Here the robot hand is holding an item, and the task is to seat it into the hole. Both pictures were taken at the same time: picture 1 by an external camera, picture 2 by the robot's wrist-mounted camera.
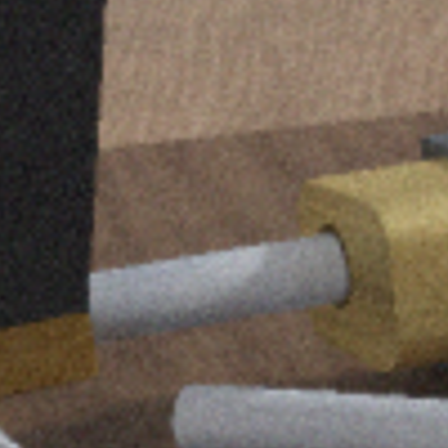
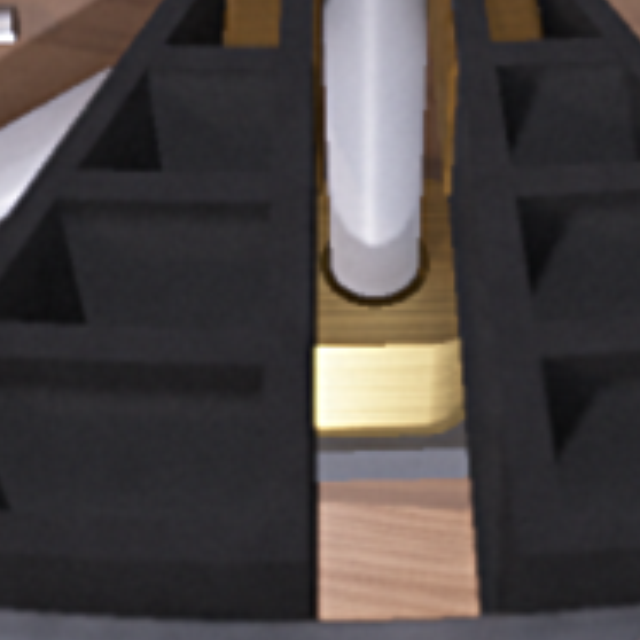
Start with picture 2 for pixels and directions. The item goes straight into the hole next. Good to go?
Yes. It's lined up and straight, so push it straight in.
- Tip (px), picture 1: (333, 267)
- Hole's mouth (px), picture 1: (334, 266)
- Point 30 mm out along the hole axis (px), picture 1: (180, 293)
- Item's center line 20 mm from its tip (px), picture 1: (231, 285)
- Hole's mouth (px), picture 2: (375, 262)
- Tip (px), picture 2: (374, 261)
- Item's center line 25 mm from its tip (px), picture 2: (375, 153)
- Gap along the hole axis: 0.2 mm
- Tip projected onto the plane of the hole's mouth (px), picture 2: (374, 261)
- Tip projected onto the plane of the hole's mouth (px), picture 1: (334, 267)
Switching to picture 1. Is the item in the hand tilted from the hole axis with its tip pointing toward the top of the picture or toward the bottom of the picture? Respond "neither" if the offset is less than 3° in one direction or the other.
neither
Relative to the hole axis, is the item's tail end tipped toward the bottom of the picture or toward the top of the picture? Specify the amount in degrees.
0.0°
